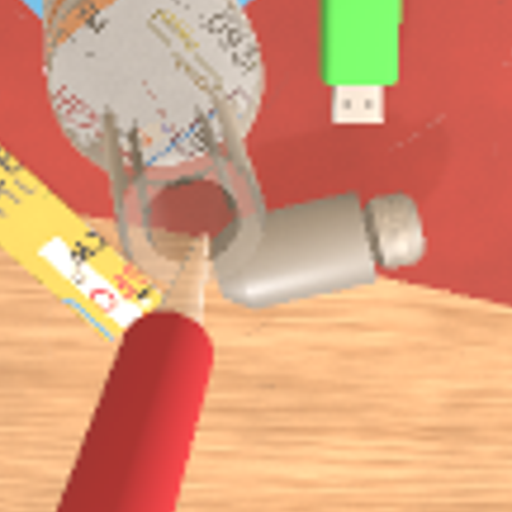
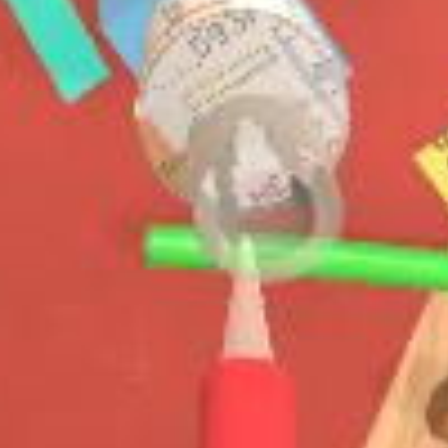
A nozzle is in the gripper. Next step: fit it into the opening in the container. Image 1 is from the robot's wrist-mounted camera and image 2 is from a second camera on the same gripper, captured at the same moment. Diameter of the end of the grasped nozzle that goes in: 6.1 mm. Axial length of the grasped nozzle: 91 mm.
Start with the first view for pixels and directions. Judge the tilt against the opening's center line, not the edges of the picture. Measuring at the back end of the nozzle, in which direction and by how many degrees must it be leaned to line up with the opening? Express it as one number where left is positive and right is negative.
-13°
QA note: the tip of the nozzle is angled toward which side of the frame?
Right
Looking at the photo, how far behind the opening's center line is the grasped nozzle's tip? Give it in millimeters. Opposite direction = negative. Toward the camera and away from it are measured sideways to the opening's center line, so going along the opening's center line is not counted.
-3.4
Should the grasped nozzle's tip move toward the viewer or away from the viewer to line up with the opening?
away
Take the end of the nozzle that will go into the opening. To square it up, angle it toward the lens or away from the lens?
Toward the lens
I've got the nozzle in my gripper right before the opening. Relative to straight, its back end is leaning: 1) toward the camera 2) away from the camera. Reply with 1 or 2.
1
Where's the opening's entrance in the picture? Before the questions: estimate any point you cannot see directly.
x=191, y=221
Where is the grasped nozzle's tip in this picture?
x=204, y=235
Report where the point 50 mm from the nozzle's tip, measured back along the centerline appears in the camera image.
x=129, y=470
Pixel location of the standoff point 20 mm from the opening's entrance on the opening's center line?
x=210, y=298
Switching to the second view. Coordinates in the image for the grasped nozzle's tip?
x=246, y=239
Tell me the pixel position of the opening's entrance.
x=268, y=215
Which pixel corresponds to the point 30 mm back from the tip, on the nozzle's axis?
x=247, y=401
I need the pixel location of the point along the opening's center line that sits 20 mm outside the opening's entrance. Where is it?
x=281, y=270
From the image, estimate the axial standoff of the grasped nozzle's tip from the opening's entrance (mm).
10.9 mm
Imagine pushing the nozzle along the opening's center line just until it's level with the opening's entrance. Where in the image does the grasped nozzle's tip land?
x=241, y=211
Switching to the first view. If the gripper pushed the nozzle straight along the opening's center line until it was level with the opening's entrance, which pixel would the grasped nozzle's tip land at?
x=194, y=197
